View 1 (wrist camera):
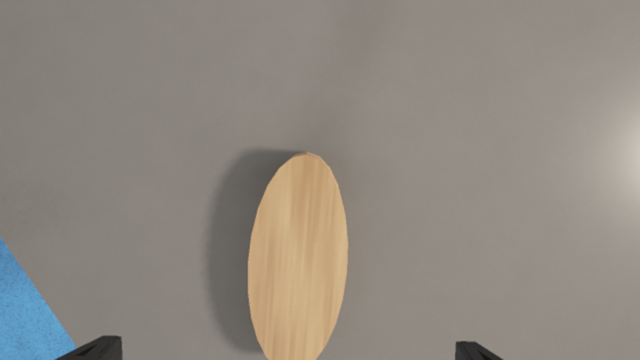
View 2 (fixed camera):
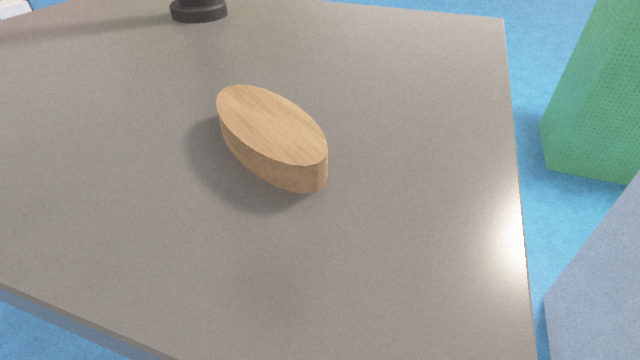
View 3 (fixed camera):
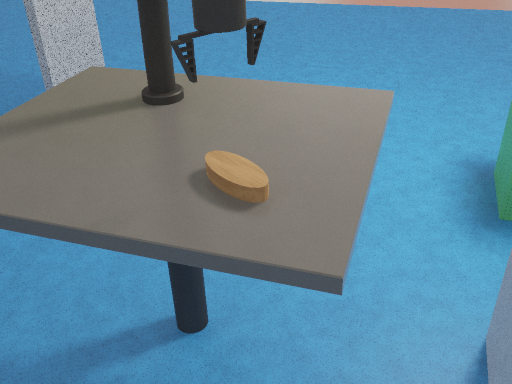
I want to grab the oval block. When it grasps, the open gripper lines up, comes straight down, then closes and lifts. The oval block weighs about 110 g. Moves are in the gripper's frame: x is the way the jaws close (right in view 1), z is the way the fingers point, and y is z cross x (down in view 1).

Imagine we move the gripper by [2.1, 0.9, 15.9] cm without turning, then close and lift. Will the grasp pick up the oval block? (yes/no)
no

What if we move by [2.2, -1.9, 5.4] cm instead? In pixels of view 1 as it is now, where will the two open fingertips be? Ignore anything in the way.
[234, 240] and [470, 243]
